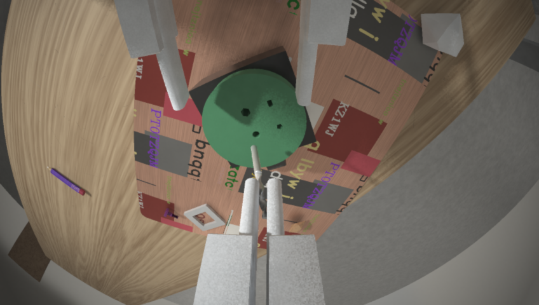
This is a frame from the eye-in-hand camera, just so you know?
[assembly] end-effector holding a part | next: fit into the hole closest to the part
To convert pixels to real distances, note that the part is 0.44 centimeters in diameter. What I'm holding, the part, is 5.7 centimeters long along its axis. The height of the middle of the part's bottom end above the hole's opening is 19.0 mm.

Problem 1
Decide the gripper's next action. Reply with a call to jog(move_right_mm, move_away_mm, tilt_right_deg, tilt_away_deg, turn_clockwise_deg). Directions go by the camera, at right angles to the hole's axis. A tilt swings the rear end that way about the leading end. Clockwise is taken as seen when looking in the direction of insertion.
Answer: jog(0.7, 0.7, -9, -4, 0)
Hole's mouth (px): [256, 134]
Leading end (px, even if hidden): [253, 147]
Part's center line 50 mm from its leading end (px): [263, 206]
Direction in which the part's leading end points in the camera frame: [-0.15, -0.62, 0.77]
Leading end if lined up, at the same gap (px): [254, 148]
